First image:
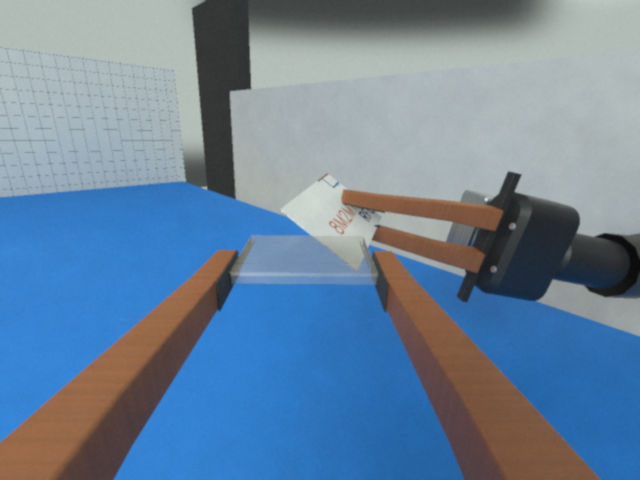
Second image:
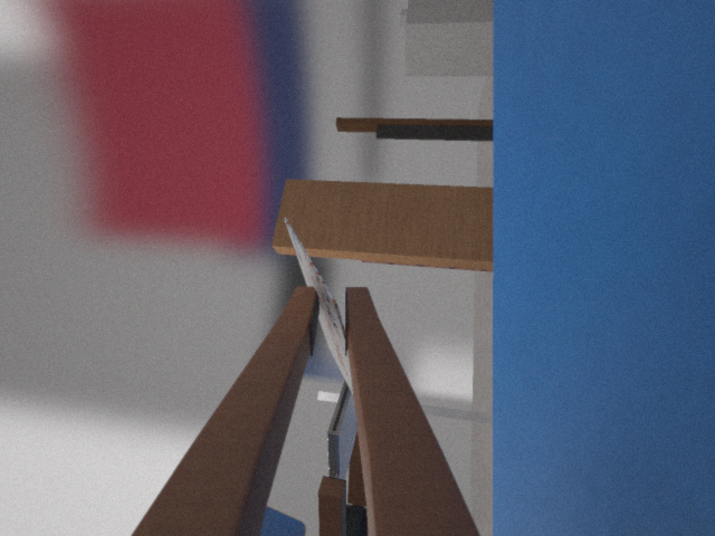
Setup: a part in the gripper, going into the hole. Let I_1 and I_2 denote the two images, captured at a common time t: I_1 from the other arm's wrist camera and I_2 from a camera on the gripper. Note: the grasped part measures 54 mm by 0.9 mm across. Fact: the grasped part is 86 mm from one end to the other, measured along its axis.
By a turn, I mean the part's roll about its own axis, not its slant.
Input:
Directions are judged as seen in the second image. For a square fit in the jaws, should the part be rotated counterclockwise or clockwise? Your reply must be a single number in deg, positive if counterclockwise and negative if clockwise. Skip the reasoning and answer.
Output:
-24
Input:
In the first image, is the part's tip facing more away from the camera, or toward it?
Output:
toward
